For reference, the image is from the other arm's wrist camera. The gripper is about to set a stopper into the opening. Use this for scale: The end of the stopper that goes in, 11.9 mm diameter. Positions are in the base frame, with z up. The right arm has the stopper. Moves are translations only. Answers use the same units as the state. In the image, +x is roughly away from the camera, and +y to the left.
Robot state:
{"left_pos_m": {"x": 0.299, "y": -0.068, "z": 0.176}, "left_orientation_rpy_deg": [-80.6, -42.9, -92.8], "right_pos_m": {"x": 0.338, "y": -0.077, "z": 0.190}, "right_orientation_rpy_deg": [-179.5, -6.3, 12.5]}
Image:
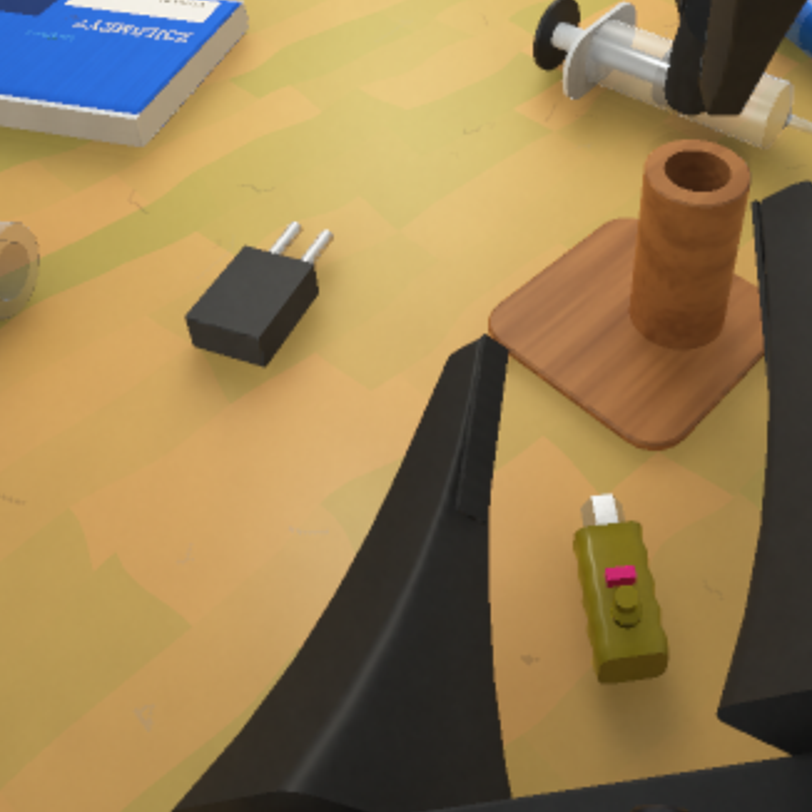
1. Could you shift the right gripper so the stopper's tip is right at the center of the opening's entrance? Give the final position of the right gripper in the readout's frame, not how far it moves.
{"x": 0.340, "y": -0.081, "z": 0.171}
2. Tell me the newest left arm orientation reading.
[-80.6, -42.9, -92.8]
